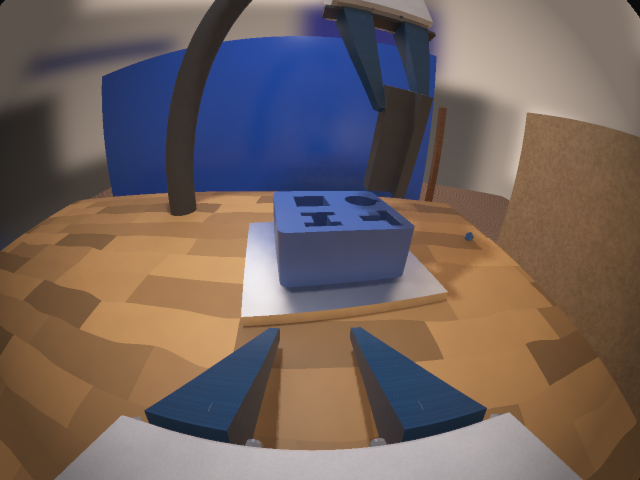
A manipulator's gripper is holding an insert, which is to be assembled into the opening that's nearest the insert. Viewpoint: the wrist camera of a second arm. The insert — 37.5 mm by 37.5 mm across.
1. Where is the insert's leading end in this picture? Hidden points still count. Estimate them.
(381, 188)

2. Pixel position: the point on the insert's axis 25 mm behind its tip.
(386, 167)

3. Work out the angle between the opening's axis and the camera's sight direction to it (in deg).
70

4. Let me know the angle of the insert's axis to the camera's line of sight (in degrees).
66

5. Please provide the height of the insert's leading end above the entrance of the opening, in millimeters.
28

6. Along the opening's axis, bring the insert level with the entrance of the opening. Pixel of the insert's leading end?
(377, 212)

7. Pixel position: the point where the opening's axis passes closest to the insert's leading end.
(382, 191)

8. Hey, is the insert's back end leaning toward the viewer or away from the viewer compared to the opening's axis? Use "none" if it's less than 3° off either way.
Toward

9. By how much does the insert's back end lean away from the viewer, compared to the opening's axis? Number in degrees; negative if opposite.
-10

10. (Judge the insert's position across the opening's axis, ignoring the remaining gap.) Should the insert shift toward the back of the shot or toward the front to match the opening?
Toward the front

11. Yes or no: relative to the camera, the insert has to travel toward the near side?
Yes
